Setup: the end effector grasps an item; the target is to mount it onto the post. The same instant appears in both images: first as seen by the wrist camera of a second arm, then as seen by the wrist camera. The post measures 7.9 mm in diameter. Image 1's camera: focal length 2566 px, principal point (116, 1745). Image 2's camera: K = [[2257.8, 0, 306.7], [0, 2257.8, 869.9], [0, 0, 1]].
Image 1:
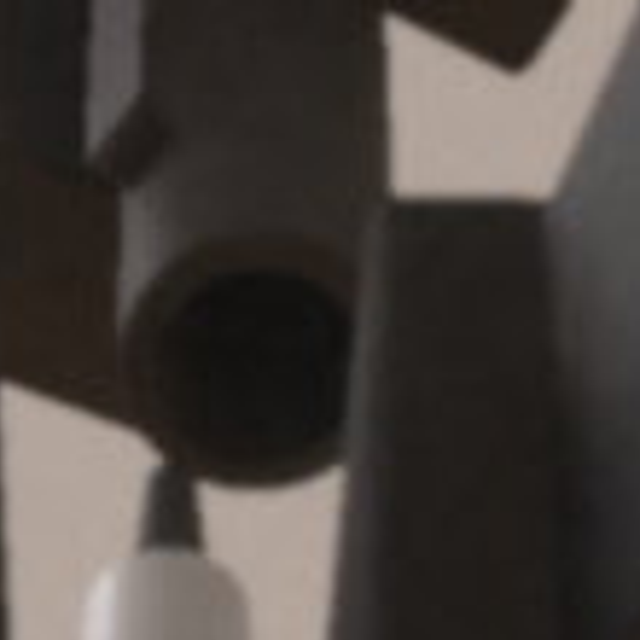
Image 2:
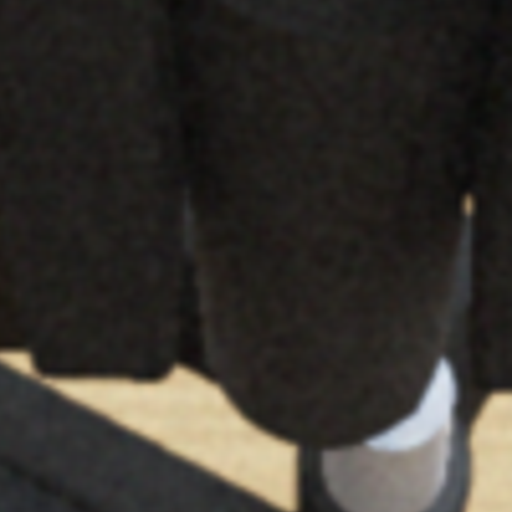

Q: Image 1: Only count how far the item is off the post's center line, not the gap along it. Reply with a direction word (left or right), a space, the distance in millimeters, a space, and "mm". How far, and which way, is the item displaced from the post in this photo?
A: right 4 mm
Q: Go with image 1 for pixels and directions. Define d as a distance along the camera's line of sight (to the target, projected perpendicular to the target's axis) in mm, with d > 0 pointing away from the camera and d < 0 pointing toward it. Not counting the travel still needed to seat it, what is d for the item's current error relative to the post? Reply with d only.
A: -2
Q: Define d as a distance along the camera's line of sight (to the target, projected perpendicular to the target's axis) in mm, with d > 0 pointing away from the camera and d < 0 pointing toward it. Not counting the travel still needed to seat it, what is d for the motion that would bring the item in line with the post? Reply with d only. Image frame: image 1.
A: 2
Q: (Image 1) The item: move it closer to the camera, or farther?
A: Farther
